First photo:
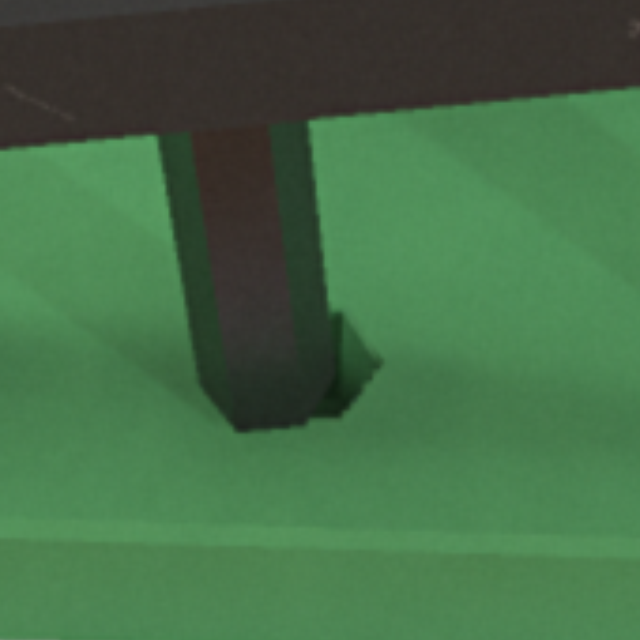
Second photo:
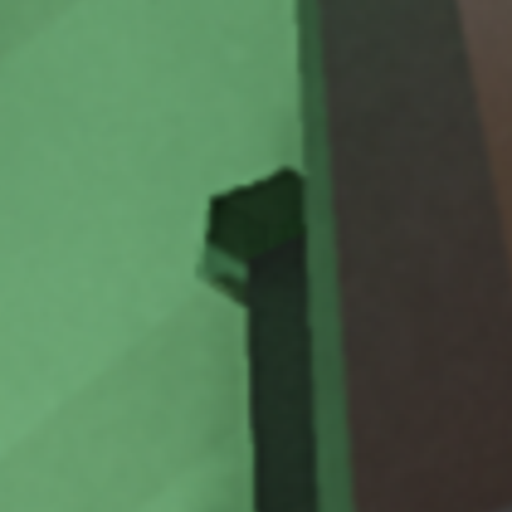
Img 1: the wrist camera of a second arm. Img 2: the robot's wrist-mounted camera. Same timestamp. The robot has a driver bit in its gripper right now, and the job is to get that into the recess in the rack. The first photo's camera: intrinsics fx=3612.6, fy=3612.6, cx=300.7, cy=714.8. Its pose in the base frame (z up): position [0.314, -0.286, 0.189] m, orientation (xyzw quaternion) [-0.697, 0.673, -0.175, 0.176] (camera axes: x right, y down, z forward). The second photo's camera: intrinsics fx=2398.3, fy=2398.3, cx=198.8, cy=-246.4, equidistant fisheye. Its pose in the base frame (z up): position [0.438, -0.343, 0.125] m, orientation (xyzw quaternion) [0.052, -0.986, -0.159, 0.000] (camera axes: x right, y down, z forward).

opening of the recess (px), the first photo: [303, 359]
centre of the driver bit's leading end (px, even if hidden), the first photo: [268, 384]
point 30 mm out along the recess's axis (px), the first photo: [307, 13]
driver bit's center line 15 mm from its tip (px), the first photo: [246, 228]
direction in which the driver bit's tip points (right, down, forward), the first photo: [0.07, 0.46, 0.88]
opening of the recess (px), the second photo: [278, 245]
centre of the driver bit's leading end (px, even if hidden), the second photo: [313, 285]
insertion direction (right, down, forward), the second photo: [0.02, -0.31, 0.95]
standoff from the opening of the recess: 0.4 mm
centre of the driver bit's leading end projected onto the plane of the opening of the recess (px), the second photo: [313, 281]
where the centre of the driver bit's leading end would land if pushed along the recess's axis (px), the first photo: [268, 388]
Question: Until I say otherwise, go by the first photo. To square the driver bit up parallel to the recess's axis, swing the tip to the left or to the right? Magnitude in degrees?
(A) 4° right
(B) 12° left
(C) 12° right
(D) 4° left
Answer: D
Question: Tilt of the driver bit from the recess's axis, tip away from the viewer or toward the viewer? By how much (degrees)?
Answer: away, 1°
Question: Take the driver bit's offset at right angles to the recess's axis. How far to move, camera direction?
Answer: 1.9 mm away from the camera.
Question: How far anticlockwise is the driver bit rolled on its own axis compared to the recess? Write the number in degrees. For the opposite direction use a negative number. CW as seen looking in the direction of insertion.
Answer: 6
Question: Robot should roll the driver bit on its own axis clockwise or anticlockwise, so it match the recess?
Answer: clockwise
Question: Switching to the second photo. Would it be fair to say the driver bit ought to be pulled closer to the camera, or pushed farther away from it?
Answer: pulled
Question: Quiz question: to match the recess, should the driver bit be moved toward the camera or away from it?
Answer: Toward it
